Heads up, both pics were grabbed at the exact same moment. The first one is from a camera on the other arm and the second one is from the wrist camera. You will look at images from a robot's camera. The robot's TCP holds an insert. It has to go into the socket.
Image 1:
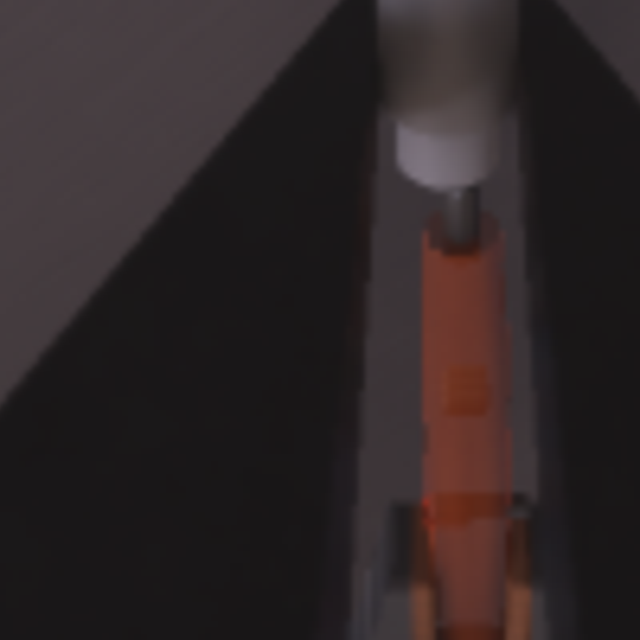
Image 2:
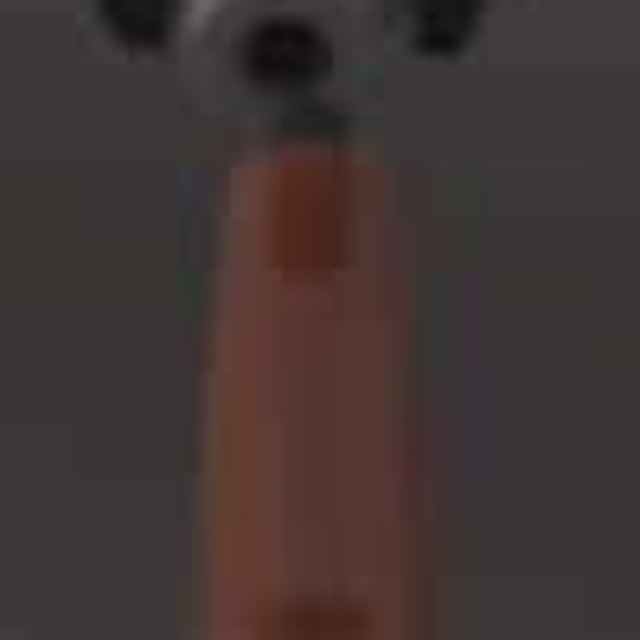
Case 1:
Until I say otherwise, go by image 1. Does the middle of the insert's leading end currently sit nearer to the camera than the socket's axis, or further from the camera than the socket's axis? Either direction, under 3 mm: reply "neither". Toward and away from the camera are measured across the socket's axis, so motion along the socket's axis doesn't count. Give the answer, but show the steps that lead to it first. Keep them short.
Image 1: leading end at (461, 181), socket at (448, 159)
Image 2: leading end at (311, 125), socket at (286, 56)
Let g be the gap along the axis, d the offset away from image 1's camera, and s the offset to the right in image 1
s ≈ 1.3 mm
In image 1 it looks 2.2 mm out along the axis: 0.77 g - 0.64 d = 2.2
In image 2 it looks 3.2 mm out along the axis: 0.55 g + 0.83 d - 0.03 s = 3.2
Solving: g = 3.9 mm, d = 1.3 mm
=> neither
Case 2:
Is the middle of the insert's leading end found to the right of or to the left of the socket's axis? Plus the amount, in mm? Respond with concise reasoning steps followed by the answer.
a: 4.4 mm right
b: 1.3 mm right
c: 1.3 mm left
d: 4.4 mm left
Leading end at (461, 181), socket at (448, 159)
Gap along the axis ≈ 3.9 mm
Pushed straight in, it lands at (461, 150)
Its miss has a component of 13.3 px to the right
Scale that way ≈ 10.6 px/mm
Offset = 13.3 / 10.6 = 1.3 mm
=> b
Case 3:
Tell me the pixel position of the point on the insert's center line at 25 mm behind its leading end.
(465, 363)
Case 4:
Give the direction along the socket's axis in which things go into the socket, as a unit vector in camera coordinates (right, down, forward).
[0.00, -0.84, -0.55]
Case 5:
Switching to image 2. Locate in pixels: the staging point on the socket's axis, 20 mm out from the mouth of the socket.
(273, 317)
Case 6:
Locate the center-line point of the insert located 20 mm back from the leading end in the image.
(311, 402)
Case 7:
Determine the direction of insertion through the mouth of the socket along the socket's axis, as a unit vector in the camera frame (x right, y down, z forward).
[0.00, -0.65, 0.76]
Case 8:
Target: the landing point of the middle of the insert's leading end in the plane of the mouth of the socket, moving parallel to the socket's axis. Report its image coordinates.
(312, 79)
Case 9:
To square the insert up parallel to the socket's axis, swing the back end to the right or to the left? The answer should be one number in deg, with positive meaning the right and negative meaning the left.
-1
